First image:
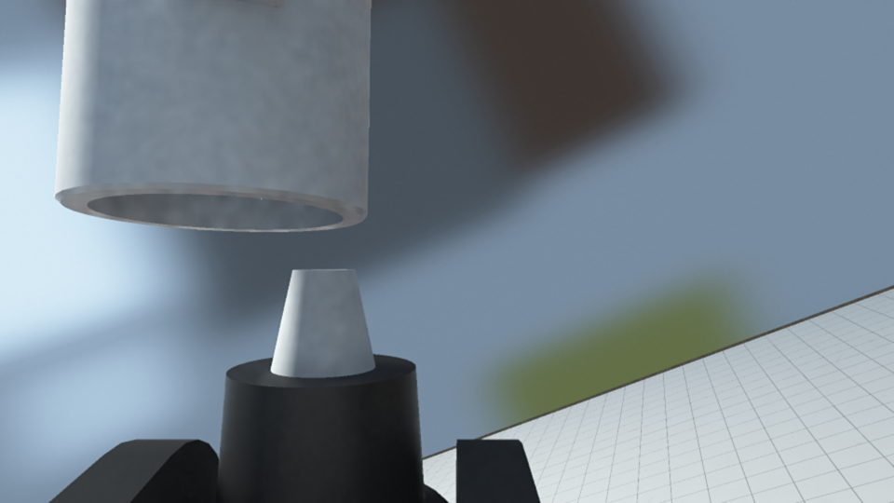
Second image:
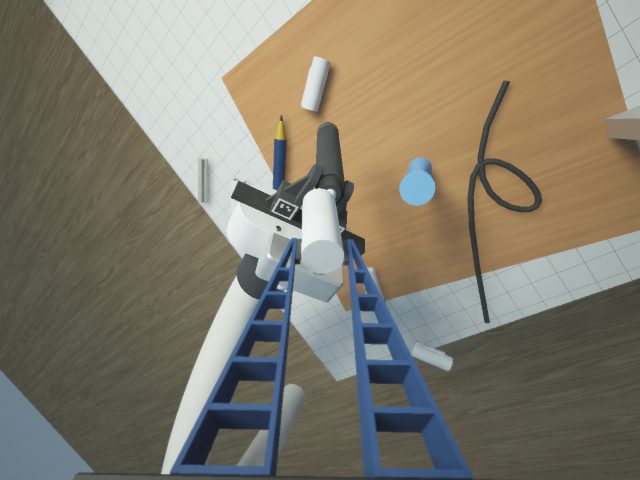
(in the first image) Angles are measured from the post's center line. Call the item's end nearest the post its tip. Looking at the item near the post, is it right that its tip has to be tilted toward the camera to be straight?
No

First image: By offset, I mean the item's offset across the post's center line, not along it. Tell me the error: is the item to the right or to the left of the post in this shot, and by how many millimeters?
To the left, 7 millimeters

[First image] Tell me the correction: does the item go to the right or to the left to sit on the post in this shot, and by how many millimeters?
To the right, 7 millimeters

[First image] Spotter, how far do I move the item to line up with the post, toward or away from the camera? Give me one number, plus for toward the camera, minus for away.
-1 mm

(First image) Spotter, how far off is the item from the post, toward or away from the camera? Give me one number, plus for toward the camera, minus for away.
+1 mm
